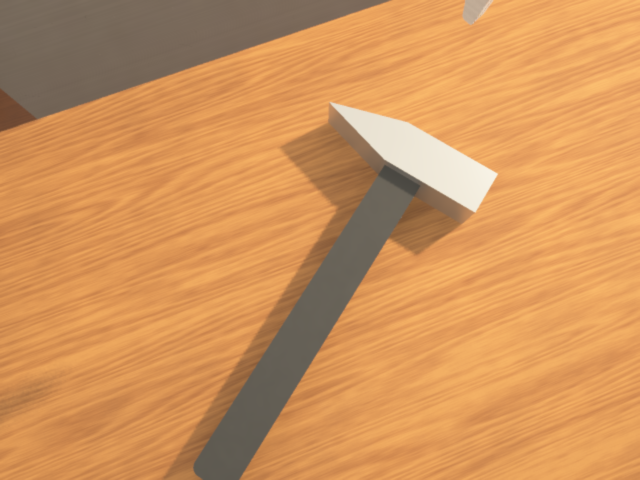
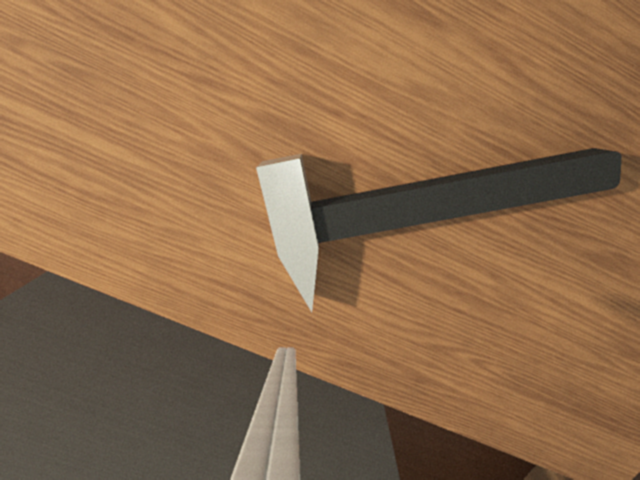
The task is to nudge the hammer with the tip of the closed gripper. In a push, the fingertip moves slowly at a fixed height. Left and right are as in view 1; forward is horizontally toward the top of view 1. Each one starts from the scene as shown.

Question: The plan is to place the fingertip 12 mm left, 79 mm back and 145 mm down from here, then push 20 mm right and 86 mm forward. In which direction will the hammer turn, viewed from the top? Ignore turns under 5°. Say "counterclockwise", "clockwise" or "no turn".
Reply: no turn

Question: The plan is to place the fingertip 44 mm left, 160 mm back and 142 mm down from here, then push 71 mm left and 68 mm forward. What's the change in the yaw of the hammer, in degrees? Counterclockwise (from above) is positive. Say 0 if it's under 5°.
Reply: -25

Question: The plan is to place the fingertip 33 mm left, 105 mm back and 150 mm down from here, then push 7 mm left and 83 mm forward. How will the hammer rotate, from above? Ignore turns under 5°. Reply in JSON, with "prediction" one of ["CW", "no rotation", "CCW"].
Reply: {"prediction": "CW"}
